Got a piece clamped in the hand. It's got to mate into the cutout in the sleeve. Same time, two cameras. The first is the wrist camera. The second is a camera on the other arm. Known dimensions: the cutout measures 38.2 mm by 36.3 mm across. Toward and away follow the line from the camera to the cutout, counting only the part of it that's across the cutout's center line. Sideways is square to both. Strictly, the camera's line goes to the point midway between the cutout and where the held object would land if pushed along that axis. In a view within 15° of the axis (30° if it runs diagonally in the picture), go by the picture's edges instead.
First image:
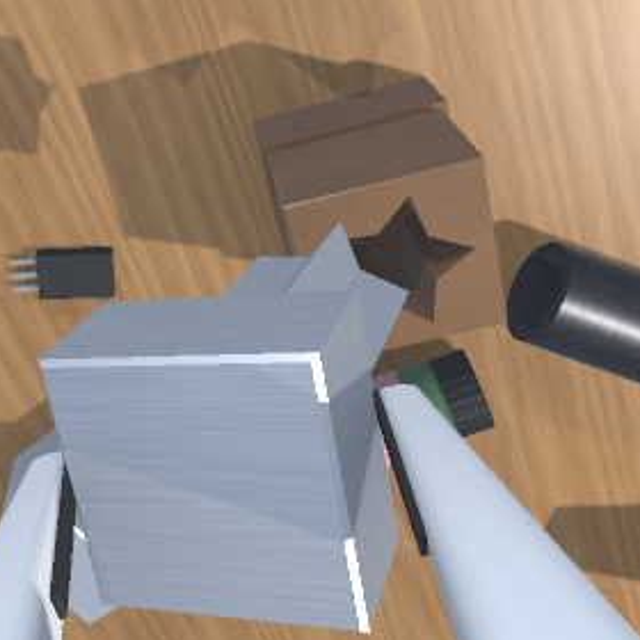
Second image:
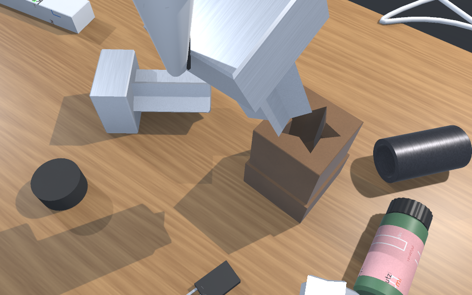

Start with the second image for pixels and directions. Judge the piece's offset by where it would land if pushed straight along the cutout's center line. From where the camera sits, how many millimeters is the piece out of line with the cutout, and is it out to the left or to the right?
19 mm, to the left
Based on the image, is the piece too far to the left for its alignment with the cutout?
Yes
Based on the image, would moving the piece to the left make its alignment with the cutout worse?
Yes
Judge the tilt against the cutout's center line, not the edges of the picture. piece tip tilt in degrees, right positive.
17
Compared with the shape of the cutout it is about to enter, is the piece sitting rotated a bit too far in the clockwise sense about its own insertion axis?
Yes
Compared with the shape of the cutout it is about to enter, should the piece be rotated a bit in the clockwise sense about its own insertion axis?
No
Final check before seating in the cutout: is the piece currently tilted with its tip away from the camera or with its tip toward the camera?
It is tilted with its tip 16° away from the camera.
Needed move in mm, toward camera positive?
-13 mm
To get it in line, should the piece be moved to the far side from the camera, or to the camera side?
To the far side from the camera, 13 mm.
